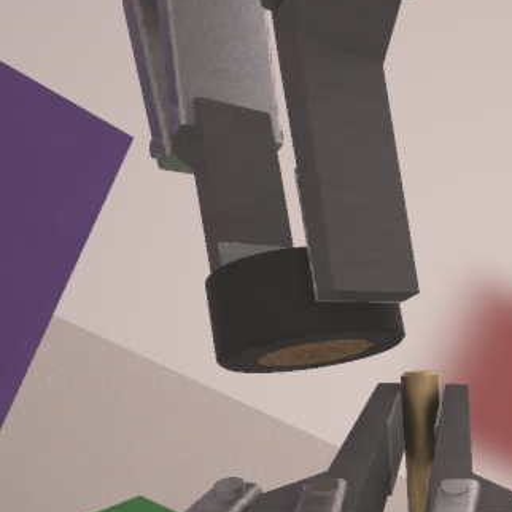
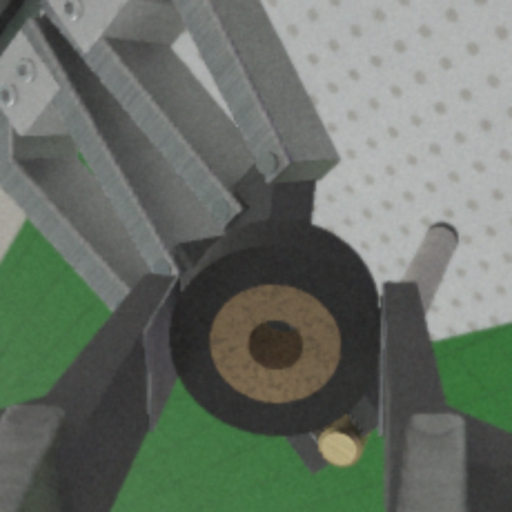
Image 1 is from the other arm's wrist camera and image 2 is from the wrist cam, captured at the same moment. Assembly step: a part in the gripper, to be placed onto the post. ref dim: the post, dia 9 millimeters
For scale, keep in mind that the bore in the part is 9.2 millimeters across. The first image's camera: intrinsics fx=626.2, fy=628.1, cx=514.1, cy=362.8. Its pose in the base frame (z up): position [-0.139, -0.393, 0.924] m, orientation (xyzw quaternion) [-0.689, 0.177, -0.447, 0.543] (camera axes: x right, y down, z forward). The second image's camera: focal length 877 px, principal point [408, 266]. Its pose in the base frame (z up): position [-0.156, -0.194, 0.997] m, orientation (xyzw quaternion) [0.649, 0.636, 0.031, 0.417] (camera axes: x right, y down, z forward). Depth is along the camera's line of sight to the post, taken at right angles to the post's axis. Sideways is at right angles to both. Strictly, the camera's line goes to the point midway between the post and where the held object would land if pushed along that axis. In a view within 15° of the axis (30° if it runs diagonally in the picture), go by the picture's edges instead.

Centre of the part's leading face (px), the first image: [316, 353]
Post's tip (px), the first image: [419, 371]
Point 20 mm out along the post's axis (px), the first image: [414, 287]
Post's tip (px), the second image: [338, 449]
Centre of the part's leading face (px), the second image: [284, 308]
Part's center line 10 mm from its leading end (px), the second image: [278, 331]
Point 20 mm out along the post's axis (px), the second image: [310, 507]
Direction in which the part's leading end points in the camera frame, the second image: [-0.03, -0.35, 0.94]
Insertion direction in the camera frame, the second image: [0.18, -0.33, 0.93]
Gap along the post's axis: 5.6 mm
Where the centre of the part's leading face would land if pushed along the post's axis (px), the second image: [293, 297]
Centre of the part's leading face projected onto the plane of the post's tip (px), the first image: [317, 382]

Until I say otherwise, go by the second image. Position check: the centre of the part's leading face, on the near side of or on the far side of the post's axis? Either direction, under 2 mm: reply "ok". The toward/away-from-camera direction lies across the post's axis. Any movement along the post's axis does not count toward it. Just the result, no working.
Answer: Near side

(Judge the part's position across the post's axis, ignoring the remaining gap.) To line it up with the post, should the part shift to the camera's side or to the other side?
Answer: the other side

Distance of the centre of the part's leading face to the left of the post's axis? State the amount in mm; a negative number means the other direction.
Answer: 23.0

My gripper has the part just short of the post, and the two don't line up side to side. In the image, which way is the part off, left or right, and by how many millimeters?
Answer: Left, 23.0 mm
